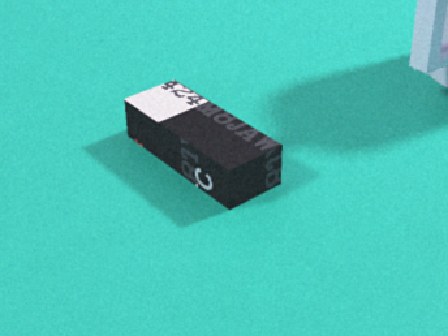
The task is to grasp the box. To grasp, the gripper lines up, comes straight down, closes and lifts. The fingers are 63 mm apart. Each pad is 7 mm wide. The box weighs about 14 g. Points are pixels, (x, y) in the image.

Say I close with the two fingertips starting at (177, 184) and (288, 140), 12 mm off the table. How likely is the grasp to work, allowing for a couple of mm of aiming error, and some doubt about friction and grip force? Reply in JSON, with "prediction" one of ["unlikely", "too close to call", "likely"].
{"prediction": "likely"}
